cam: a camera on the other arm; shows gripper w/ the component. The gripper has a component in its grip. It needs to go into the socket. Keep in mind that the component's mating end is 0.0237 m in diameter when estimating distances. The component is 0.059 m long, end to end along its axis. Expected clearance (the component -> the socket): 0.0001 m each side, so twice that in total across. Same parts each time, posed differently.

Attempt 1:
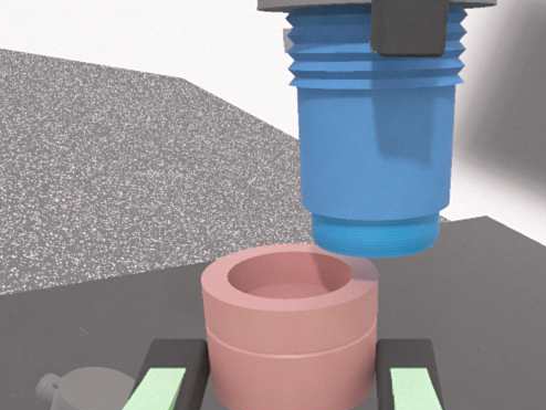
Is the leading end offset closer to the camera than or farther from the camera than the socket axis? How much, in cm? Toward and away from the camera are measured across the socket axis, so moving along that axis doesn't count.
Farther, 0.1 cm
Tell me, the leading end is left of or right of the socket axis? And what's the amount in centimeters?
Right, 1.6 cm
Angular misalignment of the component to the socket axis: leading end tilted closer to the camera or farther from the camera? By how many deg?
Closer, 3 degrees
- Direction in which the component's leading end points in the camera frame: [0.02, 0.91, 0.41]

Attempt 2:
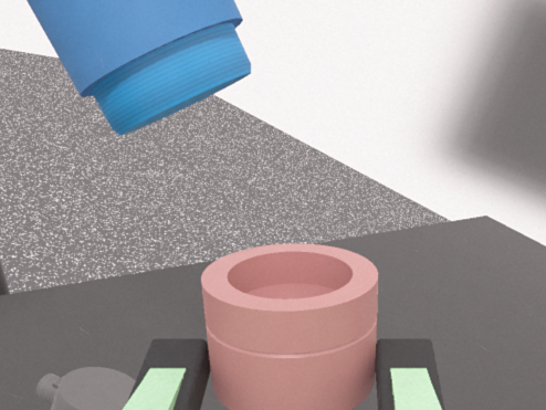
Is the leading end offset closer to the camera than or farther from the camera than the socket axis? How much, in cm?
Closer, 0.7 cm
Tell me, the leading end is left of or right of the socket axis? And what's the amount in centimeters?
Left, 1.6 cm
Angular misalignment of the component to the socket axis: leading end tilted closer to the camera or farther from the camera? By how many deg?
Closer, 9 degrees
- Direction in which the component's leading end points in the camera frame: [0.41, 0.84, 0.35]

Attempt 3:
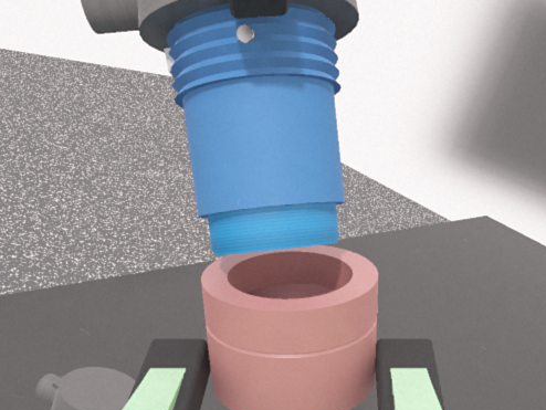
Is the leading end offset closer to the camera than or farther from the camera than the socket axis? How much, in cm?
Closer, 0.1 cm
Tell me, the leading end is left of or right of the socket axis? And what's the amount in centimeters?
Left, 0.2 cm
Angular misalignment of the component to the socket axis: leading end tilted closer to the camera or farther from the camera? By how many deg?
Closer, 20 degrees
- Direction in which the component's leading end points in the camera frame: [0.10, 0.98, 0.14]
